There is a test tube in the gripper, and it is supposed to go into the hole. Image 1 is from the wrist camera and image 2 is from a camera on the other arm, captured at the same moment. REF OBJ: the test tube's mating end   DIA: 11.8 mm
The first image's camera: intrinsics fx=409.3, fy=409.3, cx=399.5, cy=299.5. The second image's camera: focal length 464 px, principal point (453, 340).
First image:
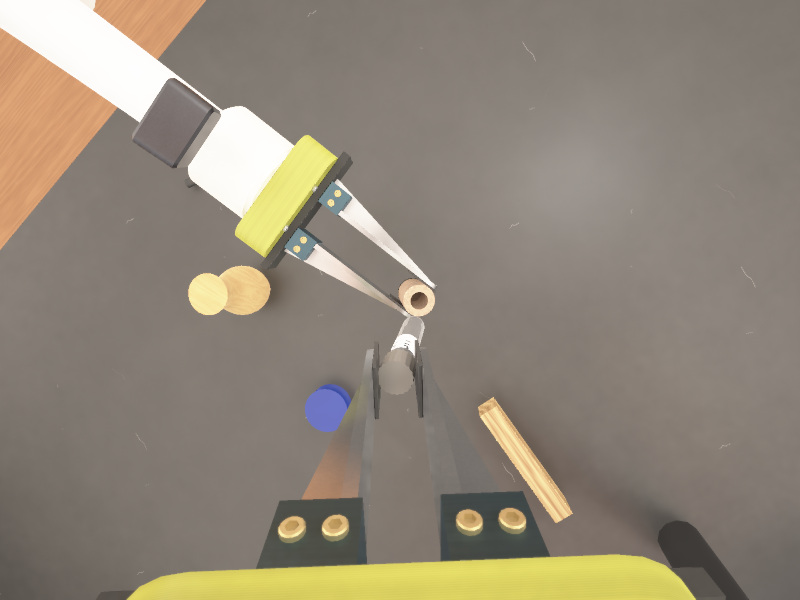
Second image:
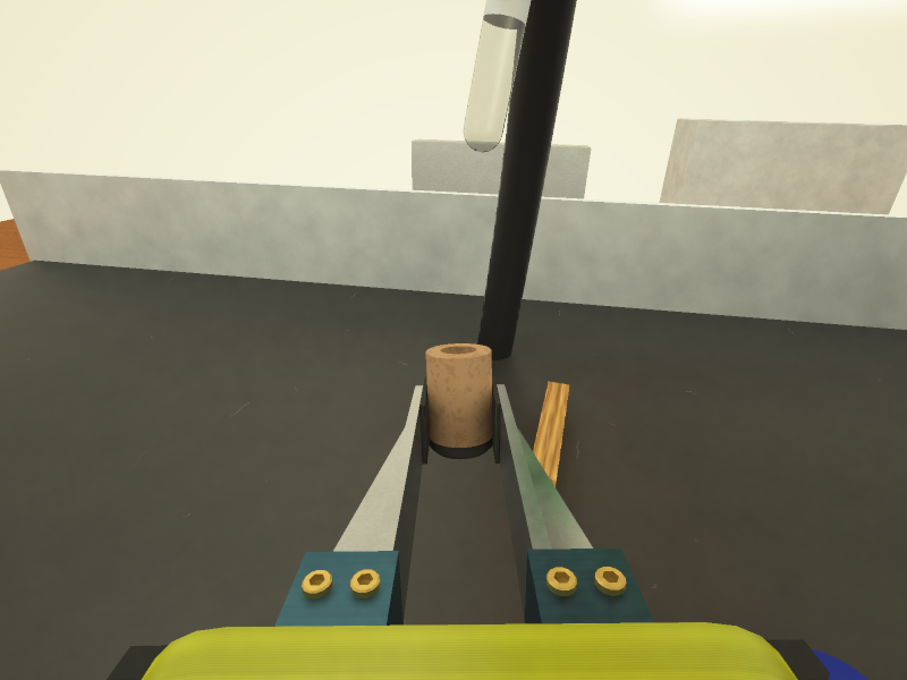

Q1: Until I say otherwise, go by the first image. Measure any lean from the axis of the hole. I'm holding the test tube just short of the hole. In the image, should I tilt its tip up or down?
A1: Down

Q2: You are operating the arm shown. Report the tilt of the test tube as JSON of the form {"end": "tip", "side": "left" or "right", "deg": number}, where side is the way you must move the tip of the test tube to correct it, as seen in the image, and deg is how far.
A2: {"end": "tip", "side": "left", "deg": 15}

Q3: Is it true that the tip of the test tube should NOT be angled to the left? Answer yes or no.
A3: no

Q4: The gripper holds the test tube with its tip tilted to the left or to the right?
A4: The tip is tilted to the right.

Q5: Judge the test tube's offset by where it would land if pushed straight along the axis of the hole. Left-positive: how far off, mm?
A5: 13 mm

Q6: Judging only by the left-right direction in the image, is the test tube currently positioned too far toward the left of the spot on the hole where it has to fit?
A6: Yes
